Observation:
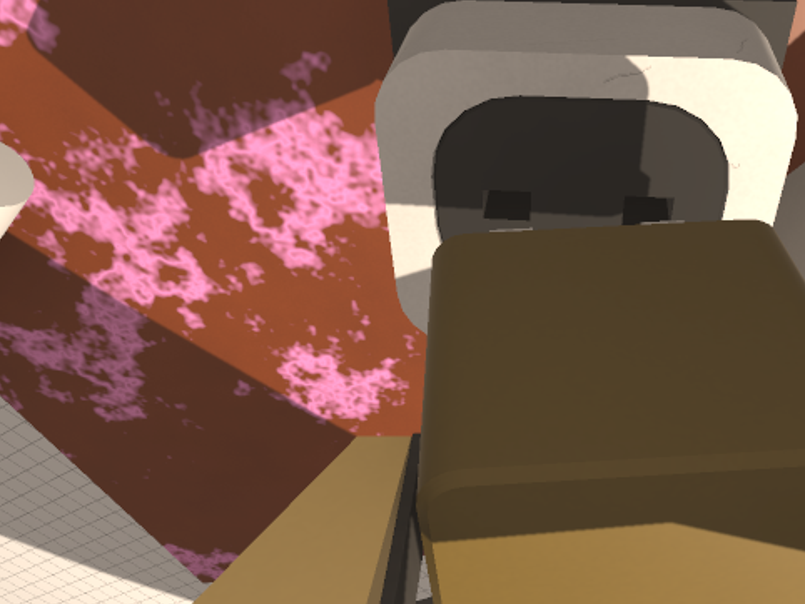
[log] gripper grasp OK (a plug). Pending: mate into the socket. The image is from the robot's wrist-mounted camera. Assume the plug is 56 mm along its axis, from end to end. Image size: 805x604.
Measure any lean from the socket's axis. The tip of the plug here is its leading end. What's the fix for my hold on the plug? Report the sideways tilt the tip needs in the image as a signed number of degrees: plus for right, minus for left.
8°

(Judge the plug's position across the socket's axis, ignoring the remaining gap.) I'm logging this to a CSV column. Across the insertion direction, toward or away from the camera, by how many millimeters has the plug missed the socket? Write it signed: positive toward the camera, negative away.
0.9

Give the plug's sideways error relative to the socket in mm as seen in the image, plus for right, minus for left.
+1.6 mm

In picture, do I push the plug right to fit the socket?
No

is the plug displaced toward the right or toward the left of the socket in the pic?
toward the right

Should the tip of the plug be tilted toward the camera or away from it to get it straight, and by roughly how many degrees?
Toward the camera, 2°

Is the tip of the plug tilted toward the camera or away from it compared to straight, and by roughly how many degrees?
Away from the camera, 2°

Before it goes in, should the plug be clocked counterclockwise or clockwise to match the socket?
clockwise

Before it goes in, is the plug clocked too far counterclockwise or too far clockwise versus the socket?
counterclockwise

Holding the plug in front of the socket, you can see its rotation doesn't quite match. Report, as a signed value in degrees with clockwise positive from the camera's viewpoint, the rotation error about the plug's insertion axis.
-2 degrees
